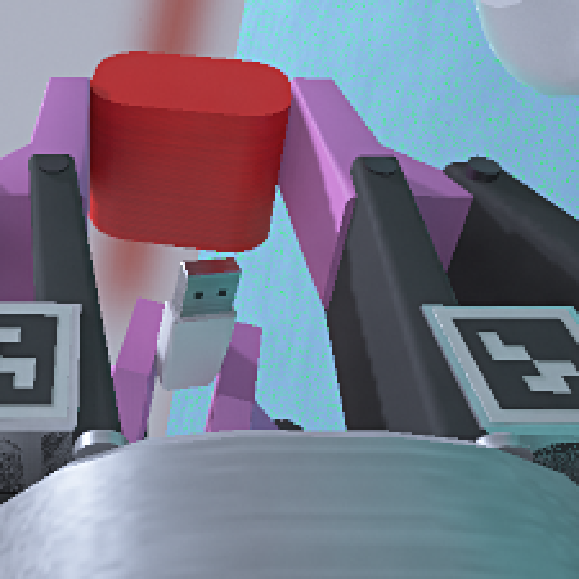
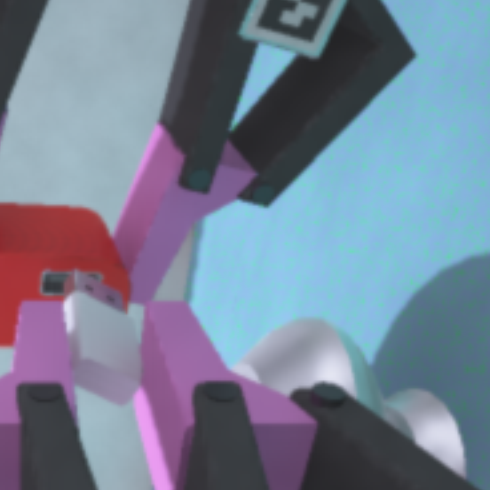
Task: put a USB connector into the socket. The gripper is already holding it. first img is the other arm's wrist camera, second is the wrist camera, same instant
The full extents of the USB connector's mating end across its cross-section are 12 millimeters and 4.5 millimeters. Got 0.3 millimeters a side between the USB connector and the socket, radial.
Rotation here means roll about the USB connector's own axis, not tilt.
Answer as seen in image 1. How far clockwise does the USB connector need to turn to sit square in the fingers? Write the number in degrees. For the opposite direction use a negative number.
29
